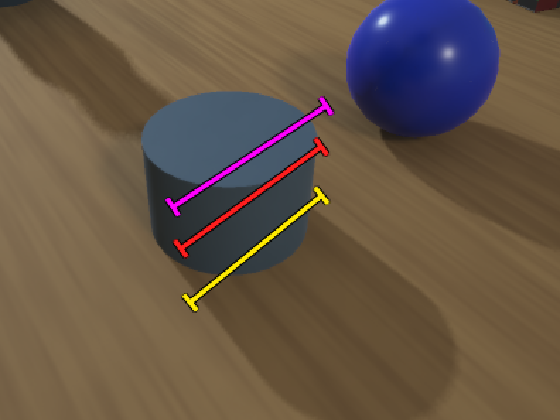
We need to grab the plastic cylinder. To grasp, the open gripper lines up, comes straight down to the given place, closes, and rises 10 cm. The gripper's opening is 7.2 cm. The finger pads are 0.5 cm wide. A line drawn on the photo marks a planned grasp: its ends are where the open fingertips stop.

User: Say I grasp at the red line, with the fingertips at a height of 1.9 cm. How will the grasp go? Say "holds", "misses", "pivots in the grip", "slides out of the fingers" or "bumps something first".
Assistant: holds
